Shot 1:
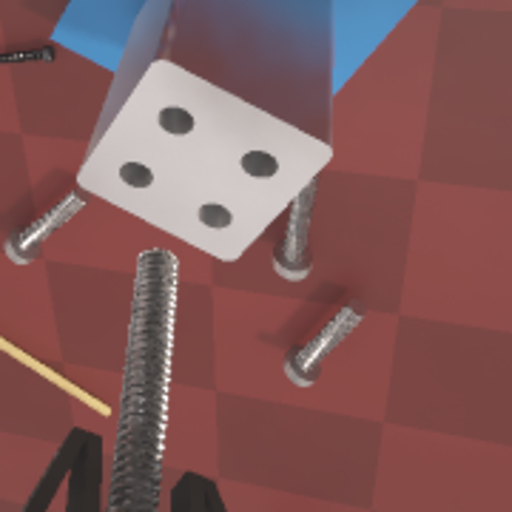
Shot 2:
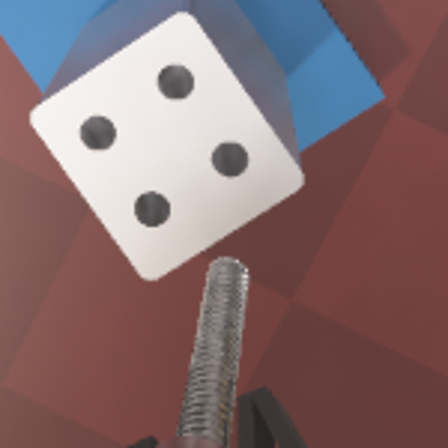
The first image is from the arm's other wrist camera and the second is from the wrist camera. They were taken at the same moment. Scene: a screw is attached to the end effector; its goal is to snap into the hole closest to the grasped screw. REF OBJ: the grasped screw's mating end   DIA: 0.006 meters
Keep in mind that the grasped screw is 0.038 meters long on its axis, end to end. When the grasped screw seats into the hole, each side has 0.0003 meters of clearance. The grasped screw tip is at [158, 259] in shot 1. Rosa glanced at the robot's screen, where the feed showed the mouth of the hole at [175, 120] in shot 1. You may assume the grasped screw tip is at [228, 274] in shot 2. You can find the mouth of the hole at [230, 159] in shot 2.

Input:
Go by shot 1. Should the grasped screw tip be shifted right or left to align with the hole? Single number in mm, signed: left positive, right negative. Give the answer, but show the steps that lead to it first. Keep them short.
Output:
Tip at [158, 259], hole at [175, 120]
Gap along the axis ≈ 29.8 mm
Pushed straight in, it lands at [191, 117]
Its miss has a component of 14.2 px right
Scale that way ≈ 5.71 px/mm
Offset = 14.2 / 5.71 = 2.5 mm
Answer: 2.5
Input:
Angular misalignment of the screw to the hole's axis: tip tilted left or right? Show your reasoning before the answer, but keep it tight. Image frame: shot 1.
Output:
Tip at [158, 259]
30 mm back along its center line: [134, 495]
If it were straight, that would be at [107, 483]
The difference has a component of 29.2 px right
At about 8.99 px/mm, that's 29.2 / 8.99 = 3.2 mm
Its tail end leans asin(3.2 / 30) = 6° that way, so its tip points left
Answer: Left
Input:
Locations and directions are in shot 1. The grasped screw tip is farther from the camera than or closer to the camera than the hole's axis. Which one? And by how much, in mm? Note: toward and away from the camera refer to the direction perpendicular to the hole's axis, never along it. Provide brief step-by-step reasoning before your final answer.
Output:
Shot 1: tip at [158, 259], hole at [175, 120]
Shot 2: tip at [228, 274], hole at [230, 159]
Let g be the gap along the axis, d the offset away from shot 1's camera, and s the offset to the right in shot 1
s ≈ 2.5 mm
In shot 1 it looks 19.5 mm out along the axis: 0.7 g + 0.71 d - 0.01 s = 19.5
In shot 2 it looks 15.5 mm out along the axis: 0.43 g - 0.56 d + 0.71 s = 15.5
Solving: g = 29.7 mm, d = -1.7 mm
Answer: 1.7 mm closer
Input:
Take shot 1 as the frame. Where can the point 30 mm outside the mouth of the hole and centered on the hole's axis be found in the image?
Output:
[139, 263]
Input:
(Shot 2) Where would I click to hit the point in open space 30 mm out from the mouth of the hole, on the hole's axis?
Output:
[229, 255]
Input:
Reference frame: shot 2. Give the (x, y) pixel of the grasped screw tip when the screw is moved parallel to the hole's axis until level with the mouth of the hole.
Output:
[229, 176]
